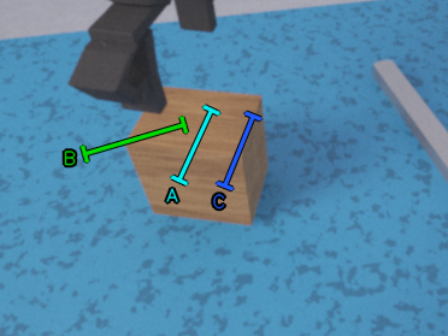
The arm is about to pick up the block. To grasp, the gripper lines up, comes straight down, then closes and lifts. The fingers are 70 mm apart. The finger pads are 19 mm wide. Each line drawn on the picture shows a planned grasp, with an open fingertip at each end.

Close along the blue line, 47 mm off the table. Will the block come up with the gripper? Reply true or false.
true
